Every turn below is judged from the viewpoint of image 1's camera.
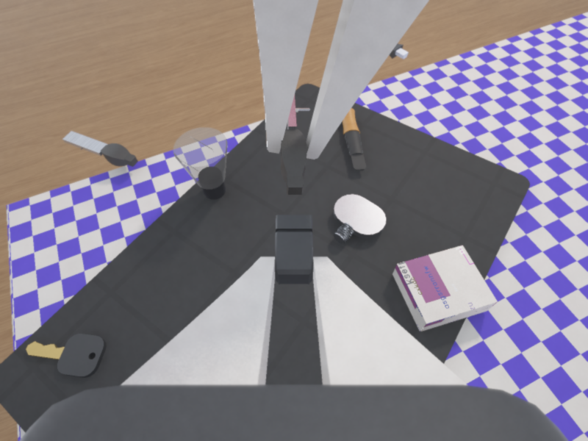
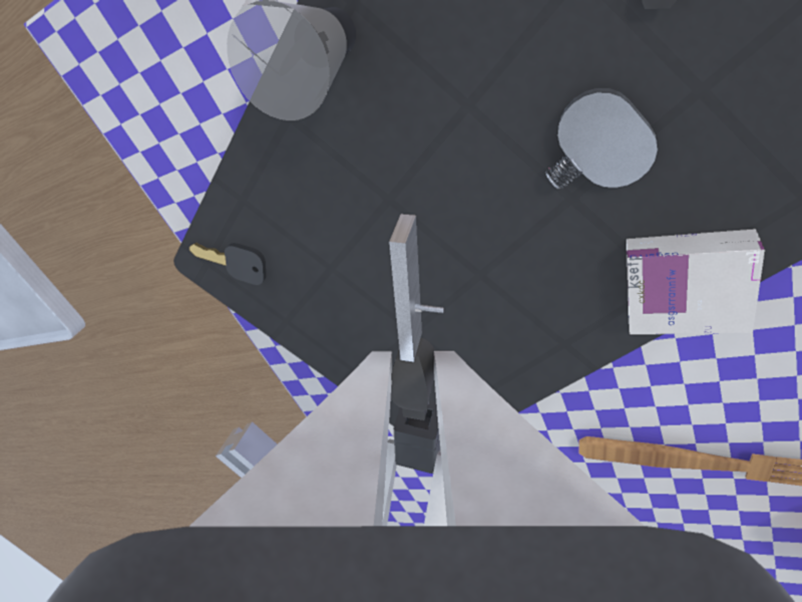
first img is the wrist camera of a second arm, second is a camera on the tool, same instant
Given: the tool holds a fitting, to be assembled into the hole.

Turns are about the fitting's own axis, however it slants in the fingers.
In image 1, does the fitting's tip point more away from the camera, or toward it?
toward
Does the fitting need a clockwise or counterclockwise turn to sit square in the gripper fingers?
clockwise
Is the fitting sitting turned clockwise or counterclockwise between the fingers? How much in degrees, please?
counterclockwise, 13°
